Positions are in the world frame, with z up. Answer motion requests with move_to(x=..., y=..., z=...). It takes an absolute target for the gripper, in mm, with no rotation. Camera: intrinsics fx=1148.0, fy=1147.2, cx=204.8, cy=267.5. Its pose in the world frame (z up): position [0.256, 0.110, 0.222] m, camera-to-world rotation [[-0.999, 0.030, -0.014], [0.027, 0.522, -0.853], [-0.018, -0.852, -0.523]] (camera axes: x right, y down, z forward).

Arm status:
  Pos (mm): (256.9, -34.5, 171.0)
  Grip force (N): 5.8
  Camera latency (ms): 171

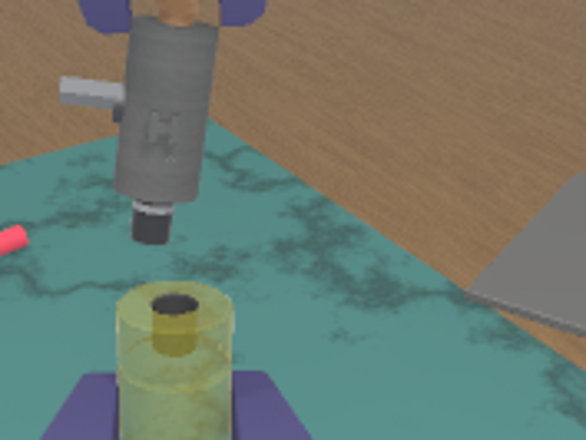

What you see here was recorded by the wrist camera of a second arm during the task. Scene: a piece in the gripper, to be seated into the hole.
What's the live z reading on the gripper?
171.0 mm
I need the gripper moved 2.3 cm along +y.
move_to(x=256.9, y=-11.5, z=171.0)
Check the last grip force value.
5.8 N
